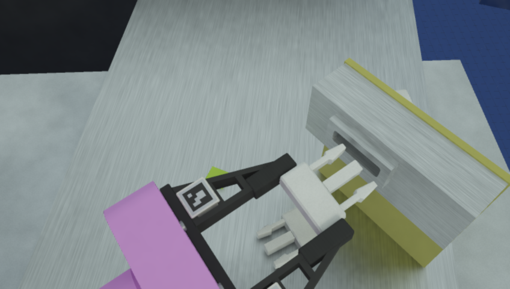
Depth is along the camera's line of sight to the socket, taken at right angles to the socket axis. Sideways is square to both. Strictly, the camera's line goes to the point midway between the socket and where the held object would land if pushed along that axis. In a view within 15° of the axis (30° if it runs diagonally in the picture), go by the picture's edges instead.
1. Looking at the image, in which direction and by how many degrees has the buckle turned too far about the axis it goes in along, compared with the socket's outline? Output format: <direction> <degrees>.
clockwise 10
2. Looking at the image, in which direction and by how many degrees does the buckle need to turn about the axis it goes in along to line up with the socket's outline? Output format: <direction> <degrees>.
counterclockwise 10
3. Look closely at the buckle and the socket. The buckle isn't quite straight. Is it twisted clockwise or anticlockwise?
clockwise
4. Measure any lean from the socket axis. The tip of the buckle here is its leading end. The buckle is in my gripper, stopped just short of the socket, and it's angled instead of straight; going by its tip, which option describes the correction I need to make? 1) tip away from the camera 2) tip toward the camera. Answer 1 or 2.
1
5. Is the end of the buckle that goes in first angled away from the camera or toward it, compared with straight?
toward
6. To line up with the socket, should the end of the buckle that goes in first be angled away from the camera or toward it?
away
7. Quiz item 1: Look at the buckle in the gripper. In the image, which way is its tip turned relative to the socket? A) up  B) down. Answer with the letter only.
B
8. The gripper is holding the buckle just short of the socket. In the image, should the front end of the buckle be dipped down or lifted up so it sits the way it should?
up
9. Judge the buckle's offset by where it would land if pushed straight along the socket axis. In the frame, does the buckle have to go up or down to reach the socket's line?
It has to go up in the frame.
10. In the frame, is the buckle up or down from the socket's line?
It's down from the line in the frame.
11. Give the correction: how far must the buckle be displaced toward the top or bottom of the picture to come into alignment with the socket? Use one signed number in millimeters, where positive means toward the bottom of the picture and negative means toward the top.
-6 mm
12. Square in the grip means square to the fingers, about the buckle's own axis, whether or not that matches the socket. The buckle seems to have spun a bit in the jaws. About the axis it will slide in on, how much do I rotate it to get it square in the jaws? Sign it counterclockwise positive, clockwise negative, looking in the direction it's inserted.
10°
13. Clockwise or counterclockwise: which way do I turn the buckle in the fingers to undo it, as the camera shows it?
counterclockwise
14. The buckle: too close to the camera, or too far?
Too close
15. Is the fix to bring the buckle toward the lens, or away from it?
Away from the lens, 2 mm.
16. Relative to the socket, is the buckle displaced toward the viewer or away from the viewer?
Toward the viewer
